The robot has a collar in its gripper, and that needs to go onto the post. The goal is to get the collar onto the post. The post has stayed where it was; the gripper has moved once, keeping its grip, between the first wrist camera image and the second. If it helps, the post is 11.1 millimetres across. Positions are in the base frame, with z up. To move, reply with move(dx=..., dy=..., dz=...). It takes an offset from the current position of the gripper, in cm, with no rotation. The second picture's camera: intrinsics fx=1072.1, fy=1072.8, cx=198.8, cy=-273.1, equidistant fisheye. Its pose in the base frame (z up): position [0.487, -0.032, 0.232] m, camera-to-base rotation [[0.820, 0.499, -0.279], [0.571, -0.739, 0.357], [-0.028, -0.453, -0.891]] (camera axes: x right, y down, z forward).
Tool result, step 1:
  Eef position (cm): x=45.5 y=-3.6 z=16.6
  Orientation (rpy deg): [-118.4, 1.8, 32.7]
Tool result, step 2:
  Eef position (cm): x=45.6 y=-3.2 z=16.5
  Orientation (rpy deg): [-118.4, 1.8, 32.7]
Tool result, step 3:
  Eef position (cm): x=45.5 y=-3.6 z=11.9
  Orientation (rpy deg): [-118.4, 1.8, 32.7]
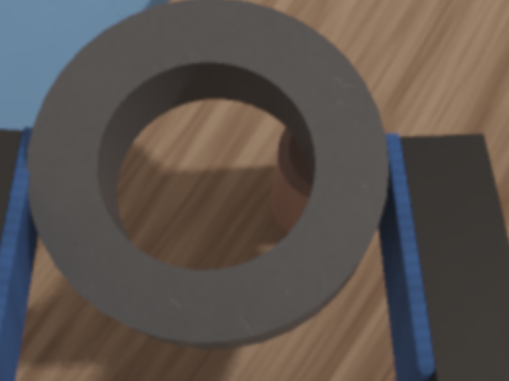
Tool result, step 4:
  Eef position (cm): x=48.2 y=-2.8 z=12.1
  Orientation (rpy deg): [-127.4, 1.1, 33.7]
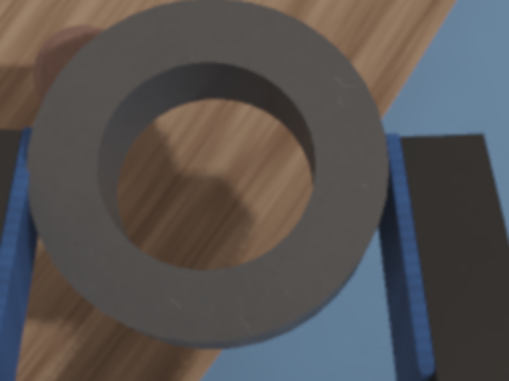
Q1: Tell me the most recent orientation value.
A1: [-127.4, 1.1, 33.7]
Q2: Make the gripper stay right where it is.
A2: move(dx=0.0, dy=0.0, dz=0.0)
